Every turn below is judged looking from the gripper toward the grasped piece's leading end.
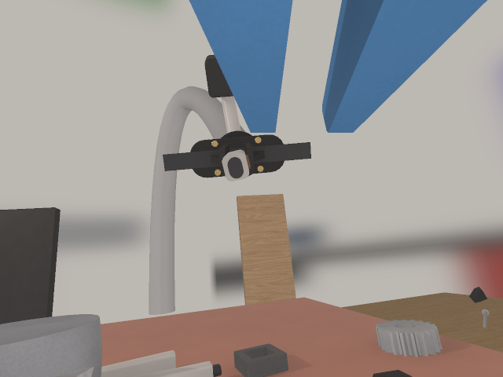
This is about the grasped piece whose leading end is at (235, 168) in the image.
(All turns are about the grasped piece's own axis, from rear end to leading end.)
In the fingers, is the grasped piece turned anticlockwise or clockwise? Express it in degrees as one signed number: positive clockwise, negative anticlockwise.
8.3
